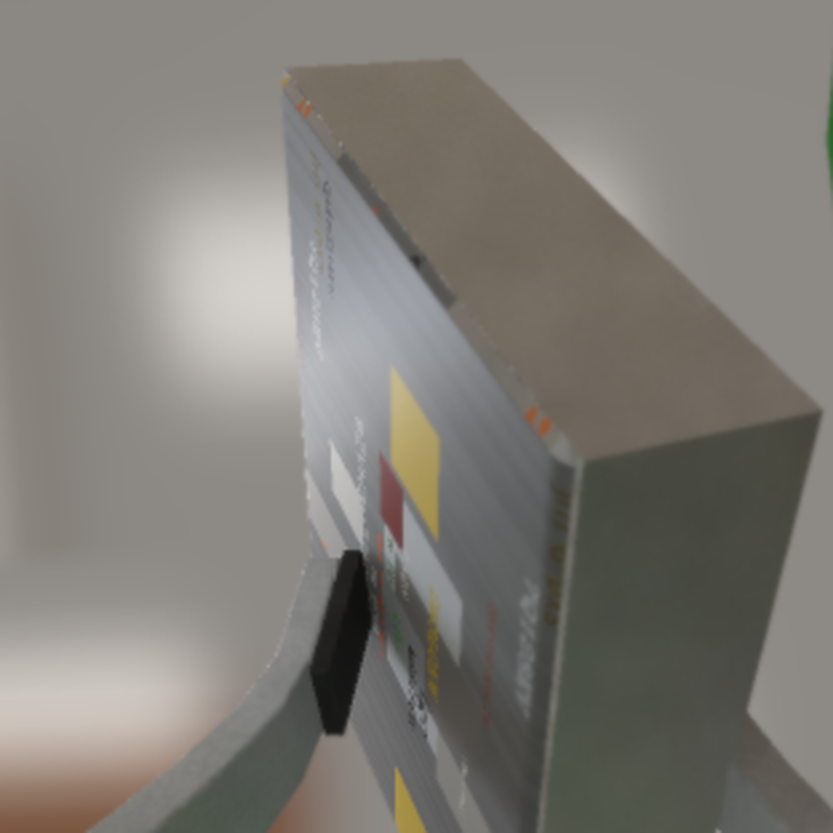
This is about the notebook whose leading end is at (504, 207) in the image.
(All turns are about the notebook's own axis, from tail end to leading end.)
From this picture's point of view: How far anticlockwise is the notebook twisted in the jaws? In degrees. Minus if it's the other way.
28
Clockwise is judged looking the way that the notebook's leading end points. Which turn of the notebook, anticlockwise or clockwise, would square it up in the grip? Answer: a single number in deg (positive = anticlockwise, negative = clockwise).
28
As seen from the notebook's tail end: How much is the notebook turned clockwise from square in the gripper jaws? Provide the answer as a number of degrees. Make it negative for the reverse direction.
28
